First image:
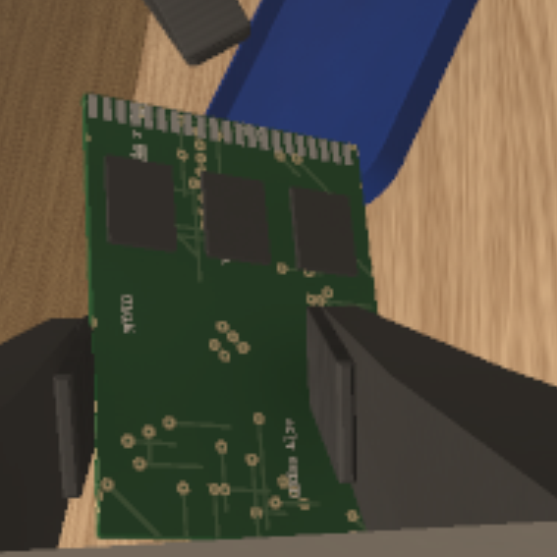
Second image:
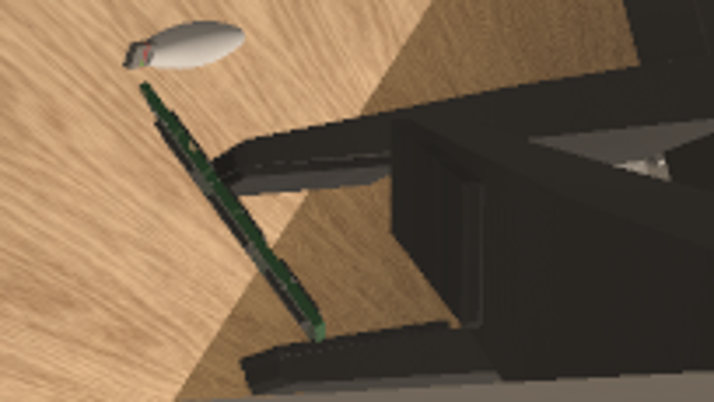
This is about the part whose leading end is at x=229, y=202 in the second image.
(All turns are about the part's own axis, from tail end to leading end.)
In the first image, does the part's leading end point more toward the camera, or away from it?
away
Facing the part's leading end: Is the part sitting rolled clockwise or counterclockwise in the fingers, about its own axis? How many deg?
counterclockwise, 24°
